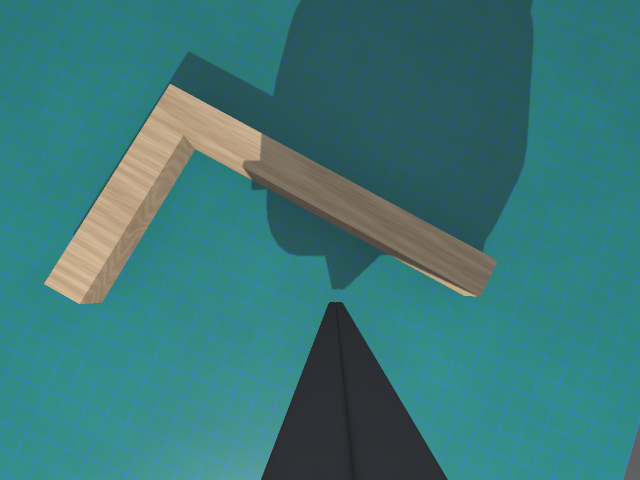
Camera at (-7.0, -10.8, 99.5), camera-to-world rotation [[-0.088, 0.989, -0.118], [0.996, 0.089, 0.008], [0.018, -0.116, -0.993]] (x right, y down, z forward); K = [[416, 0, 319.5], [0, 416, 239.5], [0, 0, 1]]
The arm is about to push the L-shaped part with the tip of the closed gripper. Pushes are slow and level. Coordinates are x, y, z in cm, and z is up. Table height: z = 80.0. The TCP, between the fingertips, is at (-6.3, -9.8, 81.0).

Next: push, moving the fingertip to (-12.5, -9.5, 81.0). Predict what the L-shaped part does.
It slides, and turns counterclockwise by about 15° (seen from above).

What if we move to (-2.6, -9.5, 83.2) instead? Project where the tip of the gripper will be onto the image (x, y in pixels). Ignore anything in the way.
(337, 408)
